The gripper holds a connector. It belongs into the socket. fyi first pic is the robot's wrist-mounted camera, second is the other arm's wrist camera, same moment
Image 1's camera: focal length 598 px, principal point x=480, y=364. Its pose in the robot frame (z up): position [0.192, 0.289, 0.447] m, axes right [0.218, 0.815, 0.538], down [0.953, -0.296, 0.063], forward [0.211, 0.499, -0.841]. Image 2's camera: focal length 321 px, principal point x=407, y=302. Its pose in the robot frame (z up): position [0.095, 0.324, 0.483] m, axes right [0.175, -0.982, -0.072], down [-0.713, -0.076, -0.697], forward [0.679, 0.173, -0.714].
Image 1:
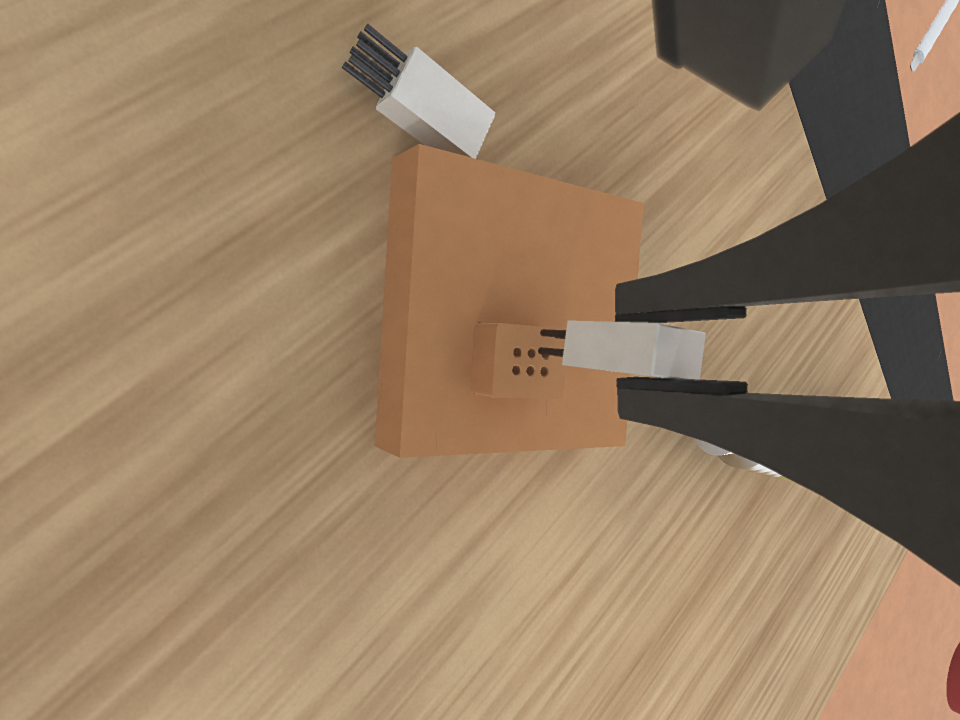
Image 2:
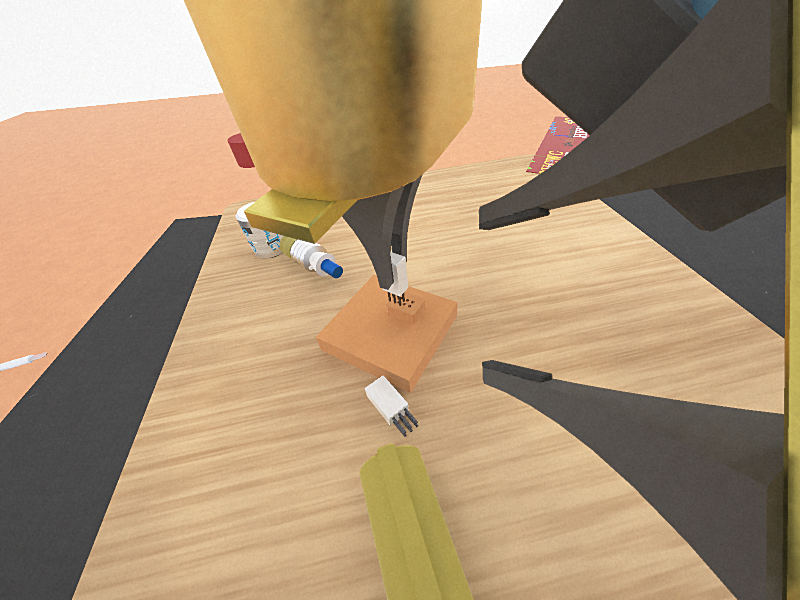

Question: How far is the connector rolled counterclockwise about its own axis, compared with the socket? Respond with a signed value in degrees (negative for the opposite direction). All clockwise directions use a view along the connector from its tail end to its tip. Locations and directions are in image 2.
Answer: -3
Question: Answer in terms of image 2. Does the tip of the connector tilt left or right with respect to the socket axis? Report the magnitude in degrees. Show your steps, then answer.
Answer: Tip at x=396, y=300
20 mm back along its center line: x=393, y=273
If it were straight, that would be at x=393, y=273
The difference has a component of 0.2 px right
At about 1.95 px/mm, that's 0.2 / 1.95 = 0.1 mm
Its tail end leans asin(0.1 / 20) = 0° that way
=> 0 deg
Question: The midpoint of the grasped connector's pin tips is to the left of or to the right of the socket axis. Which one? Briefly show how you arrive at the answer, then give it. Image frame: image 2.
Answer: Tip at x=396, y=300, socket at x=405, y=302
Gap along the axis ≈ 3.2 mm
Pushed straight in, it lands at x=397, y=304
Its miss has a component of 8.6 px left
Scale that way ≈ 1.76 px/mm
Offset = 8.6 / 1.76 = 4.9 mm
=> Left
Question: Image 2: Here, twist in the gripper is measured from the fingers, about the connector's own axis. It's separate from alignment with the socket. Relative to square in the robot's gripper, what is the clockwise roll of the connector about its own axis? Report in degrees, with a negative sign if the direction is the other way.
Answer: 8
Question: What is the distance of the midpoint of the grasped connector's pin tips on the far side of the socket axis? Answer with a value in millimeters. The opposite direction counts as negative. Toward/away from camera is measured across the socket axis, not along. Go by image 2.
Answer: -1.4
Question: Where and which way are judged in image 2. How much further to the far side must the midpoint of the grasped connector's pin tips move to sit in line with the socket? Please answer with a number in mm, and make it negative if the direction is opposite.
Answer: 1.4
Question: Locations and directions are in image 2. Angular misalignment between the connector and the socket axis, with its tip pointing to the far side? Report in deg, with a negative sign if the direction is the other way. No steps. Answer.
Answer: -1
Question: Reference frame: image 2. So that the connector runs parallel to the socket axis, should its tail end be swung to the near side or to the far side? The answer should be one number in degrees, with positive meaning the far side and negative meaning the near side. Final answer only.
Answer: -1
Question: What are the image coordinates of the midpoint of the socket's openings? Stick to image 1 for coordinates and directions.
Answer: x=531, y=362
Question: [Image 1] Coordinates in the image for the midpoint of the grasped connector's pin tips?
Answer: x=555, y=343
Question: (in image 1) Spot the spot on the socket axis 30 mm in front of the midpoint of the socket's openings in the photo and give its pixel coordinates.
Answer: x=648, y=373
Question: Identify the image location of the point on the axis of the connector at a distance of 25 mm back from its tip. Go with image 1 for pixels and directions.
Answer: x=655, y=351
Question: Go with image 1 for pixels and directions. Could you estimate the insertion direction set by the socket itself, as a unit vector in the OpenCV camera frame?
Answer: [-0.54, -0.06, 0.84]
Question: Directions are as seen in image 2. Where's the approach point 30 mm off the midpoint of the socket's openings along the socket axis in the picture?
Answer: x=401, y=260
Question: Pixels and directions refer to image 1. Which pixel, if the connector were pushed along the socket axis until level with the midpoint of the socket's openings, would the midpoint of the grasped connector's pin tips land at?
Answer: x=545, y=343
